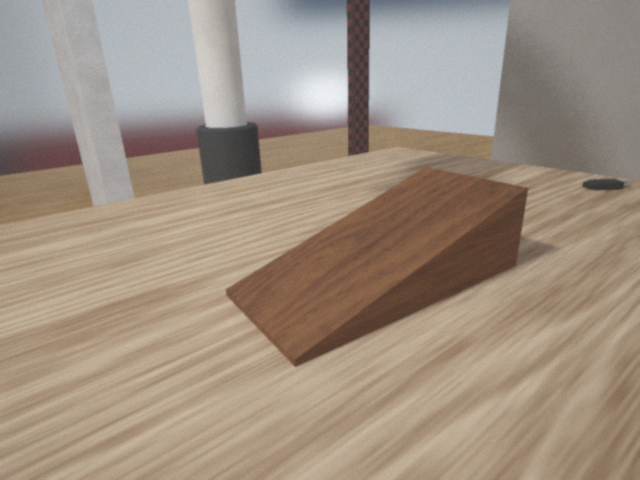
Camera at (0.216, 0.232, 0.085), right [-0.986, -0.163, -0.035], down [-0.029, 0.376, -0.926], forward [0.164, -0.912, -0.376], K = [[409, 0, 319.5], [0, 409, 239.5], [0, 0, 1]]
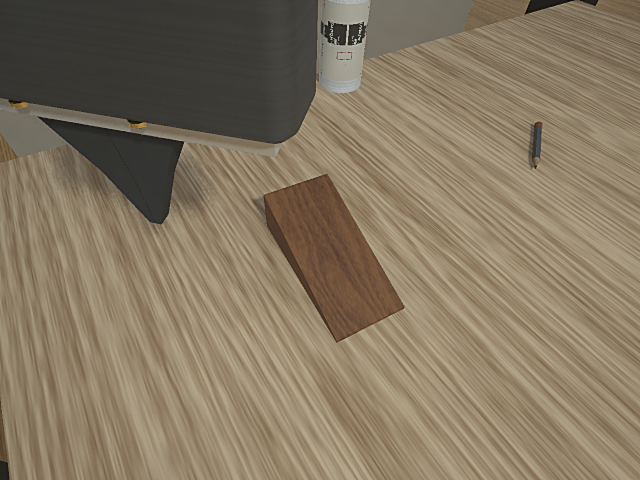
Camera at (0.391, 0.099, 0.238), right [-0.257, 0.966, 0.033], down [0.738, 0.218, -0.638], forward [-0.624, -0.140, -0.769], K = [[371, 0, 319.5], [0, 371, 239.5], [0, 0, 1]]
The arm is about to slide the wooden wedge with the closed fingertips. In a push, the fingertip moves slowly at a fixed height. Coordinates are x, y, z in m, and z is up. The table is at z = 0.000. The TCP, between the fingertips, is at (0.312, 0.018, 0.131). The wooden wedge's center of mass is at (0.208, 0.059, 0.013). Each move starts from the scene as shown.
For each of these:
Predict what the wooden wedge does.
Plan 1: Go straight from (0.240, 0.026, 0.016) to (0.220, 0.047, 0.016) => It slides along with almost no turn.
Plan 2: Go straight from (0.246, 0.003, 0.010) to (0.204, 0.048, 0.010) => It slides, and turns clockwise by about 15° (seen from above).
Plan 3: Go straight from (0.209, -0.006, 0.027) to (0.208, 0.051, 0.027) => It slides, and turns clockwise by about 15° (seen from above).
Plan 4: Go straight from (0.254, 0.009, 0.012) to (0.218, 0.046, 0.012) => It slides along with almost no turn.
